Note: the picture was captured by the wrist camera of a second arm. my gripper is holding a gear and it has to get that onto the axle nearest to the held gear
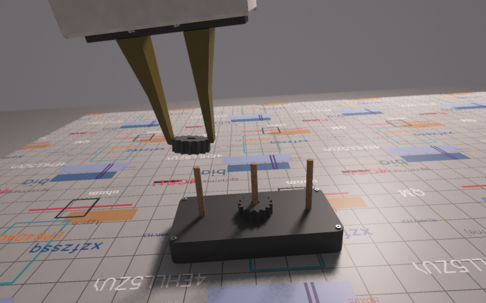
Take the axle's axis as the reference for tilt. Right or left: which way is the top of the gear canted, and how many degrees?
Right, 7 degrees

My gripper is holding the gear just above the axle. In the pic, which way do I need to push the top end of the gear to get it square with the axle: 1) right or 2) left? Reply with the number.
2
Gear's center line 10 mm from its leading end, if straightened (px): (190, 140)
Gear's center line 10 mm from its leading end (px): (191, 139)
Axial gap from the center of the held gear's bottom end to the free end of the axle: 17.4 mm
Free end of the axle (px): (196, 167)
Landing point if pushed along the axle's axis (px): (193, 167)

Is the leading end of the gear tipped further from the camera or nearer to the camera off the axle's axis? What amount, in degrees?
8 deg nearer

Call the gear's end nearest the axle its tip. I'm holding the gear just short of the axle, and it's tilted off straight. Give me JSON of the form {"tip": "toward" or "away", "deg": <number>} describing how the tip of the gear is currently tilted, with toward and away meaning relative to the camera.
{"tip": "toward", "deg": 8}
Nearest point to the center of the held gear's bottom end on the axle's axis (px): (194, 150)
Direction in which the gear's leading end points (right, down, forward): [-0.04, 0.98, 0.20]

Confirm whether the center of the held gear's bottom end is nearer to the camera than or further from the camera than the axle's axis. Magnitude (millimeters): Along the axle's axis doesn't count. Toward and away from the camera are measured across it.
Unclear from this view: probably between 7.0 mm nearer and 3.0 mm further. I'd look again from closer, or from another side.
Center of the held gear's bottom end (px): (191, 150)
